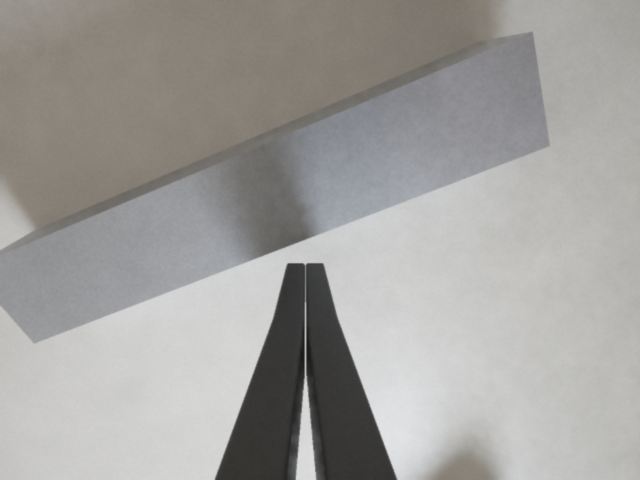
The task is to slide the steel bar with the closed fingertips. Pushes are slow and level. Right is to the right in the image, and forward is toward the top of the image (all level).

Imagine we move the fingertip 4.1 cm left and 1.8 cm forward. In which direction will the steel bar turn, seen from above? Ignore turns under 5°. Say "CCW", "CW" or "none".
CW
